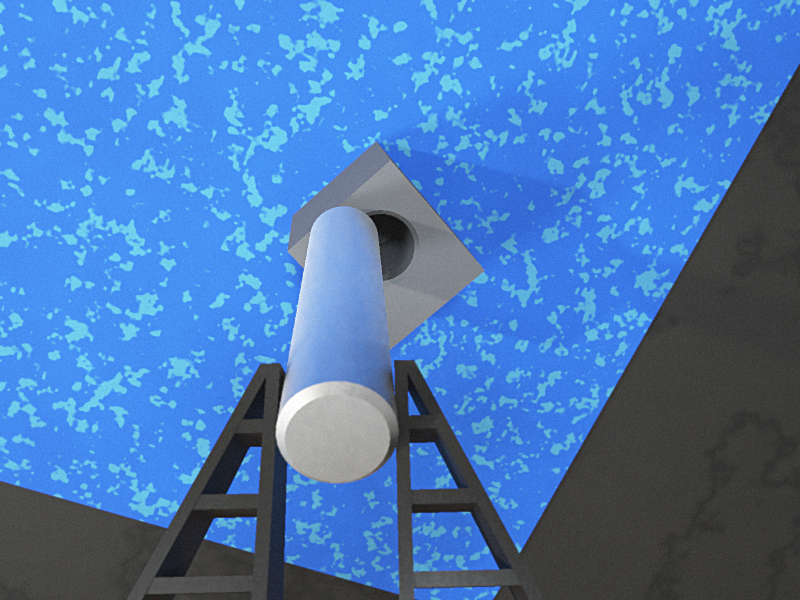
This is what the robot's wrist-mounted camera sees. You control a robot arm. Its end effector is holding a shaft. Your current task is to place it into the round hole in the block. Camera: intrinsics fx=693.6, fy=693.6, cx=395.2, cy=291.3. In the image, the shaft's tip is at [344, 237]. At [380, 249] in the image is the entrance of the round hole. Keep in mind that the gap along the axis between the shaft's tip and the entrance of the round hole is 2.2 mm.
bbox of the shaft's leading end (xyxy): [315, 209, 373, 264]
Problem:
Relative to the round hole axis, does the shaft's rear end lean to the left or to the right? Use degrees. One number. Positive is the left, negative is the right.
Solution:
3
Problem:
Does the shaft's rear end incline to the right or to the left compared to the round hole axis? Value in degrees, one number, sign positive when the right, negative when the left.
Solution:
-3
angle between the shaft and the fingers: 43°
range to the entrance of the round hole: 19.1 cm
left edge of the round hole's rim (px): [345, 250]
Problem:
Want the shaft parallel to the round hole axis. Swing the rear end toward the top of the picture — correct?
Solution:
yes
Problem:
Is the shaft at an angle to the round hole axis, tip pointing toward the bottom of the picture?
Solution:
no
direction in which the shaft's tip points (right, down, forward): [-0.06, -0.40, 0.92]
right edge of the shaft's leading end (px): [373, 237]
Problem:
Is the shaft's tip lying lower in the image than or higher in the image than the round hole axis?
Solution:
higher
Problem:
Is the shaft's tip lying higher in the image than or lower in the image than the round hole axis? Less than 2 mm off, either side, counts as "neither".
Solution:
higher
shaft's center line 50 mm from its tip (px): [341, 317]
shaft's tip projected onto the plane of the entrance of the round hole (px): [344, 235]
